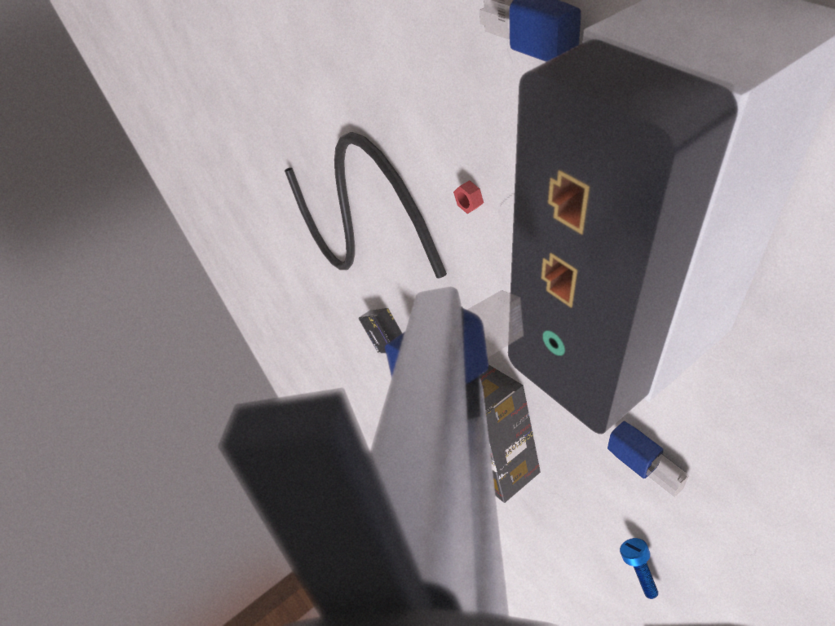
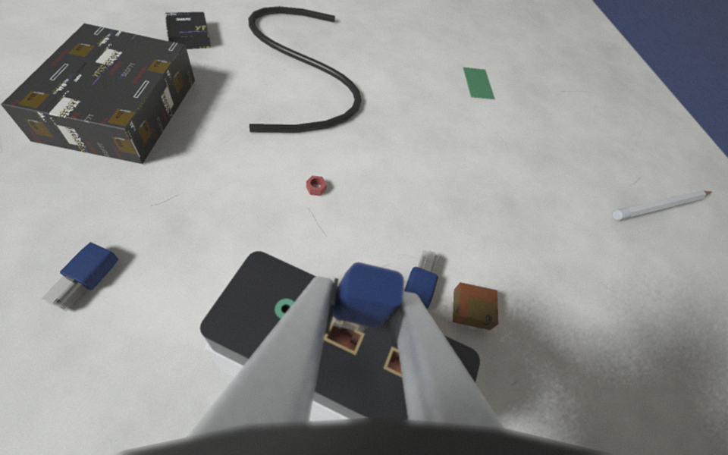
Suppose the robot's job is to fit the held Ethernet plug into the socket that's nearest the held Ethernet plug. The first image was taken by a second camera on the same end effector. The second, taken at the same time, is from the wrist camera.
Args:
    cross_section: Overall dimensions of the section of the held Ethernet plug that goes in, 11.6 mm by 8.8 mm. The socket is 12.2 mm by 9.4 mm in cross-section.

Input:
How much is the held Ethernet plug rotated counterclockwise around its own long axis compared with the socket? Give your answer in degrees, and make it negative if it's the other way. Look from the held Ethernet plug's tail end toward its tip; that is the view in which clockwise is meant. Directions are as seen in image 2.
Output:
16
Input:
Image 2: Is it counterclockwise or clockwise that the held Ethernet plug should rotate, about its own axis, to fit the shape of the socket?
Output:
Clockwise
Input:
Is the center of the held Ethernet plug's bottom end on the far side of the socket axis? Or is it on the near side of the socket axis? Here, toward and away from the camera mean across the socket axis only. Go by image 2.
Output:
Far side
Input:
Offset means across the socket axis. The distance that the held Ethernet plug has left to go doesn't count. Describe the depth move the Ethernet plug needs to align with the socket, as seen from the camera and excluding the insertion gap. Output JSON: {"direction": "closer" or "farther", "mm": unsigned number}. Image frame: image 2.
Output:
{"direction": "closer", "mm": 0.9}
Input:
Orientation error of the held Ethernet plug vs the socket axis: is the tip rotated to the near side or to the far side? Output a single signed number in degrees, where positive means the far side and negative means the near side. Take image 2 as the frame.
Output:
1
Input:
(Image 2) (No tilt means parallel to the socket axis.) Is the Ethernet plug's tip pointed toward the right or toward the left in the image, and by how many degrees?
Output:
Toward the left, 7°
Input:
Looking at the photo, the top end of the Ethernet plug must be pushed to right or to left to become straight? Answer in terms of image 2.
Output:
left
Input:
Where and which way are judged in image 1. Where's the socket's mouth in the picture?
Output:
[561, 280]
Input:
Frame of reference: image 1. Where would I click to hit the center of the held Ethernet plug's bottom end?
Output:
[513, 312]
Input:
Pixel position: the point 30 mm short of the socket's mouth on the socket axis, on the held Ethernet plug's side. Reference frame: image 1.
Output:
[479, 338]
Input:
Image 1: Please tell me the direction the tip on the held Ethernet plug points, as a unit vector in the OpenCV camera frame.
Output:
[0.78, -0.42, 0.47]
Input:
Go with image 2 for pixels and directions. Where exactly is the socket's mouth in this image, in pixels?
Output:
[344, 336]
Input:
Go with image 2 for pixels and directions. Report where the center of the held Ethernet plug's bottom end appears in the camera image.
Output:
[348, 319]
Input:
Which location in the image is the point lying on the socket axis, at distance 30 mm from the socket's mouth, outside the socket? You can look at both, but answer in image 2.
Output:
[352, 310]
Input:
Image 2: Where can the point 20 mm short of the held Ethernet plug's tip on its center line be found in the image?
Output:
[361, 302]
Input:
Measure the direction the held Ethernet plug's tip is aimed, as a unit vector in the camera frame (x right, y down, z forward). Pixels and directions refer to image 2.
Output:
[-0.25, 0.48, 0.84]
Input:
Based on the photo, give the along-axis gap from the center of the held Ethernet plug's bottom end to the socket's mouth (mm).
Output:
17.3 mm
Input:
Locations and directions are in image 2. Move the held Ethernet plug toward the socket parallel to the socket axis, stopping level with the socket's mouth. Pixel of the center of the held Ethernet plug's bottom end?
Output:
[343, 334]
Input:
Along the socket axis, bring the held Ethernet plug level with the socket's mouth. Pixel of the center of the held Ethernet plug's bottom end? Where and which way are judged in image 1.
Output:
[558, 280]
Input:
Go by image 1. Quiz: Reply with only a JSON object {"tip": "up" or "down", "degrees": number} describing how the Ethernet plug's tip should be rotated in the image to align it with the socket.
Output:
{"tip": "up", "degrees": 4}
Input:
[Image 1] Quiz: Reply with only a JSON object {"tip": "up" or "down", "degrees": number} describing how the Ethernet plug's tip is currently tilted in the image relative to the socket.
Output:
{"tip": "down", "degrees": 4}
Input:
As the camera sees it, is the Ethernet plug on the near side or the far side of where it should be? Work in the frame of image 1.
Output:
the far side
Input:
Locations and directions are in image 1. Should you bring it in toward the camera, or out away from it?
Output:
In toward the camera
